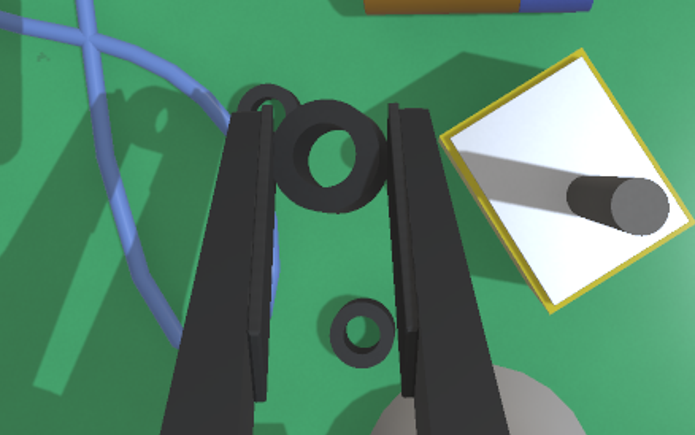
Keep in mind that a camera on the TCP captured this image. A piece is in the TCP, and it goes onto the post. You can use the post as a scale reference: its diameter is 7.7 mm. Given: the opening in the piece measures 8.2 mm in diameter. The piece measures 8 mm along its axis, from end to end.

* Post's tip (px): (640, 206)
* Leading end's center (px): (338, 160)
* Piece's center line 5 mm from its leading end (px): (330, 157)
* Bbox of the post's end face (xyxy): [611, 177, 669, 235]
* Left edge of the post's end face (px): (611, 206)
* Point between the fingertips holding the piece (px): (330, 137)
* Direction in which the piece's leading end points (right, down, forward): [0.17, 0.19, 0.97]
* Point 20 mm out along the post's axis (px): (673, 213)
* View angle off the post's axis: 11°
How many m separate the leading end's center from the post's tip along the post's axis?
Unclear from nearly end-on: probably 0.0000 to 0.0110 m. A look from the side would settle it.
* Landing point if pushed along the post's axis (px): (340, 160)
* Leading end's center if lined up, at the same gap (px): (644, 207)
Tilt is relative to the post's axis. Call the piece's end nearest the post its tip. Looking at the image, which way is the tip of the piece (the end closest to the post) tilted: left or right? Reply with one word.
right
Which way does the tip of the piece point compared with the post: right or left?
Right
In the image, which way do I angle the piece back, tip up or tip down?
Tip up
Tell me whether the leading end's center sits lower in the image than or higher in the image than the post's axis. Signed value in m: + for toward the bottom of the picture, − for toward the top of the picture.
-0.0062
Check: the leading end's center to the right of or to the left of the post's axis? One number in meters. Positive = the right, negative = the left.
-0.0403
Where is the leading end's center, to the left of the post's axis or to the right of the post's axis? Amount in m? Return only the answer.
Left, 0.0403 m
